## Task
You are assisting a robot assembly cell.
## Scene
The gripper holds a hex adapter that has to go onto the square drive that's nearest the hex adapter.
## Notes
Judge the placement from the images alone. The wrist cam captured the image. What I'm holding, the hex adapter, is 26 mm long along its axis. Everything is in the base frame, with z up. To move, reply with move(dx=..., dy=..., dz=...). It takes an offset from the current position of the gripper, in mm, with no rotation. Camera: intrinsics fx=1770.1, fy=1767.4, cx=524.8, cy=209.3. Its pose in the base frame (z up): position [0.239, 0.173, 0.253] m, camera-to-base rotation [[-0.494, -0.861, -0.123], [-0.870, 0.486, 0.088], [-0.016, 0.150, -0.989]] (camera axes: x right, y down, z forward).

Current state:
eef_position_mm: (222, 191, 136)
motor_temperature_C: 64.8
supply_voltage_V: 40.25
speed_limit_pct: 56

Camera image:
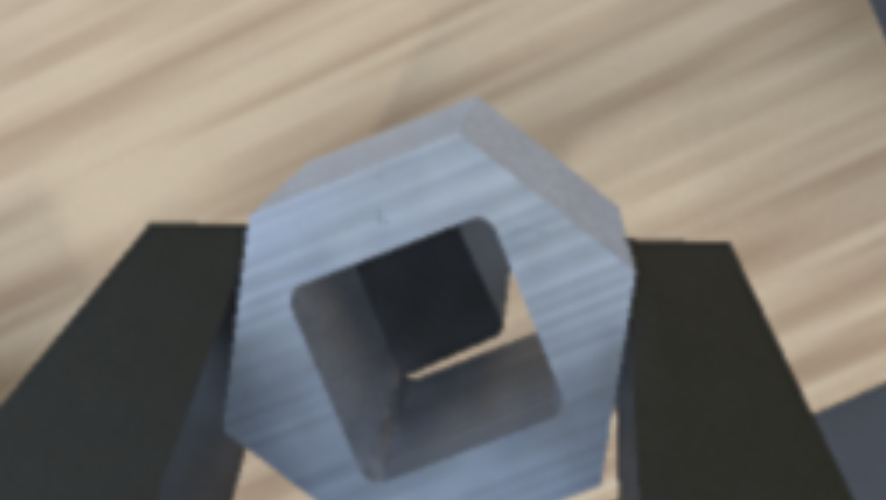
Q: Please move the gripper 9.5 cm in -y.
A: move(dx=0, dy=-95, dz=0)
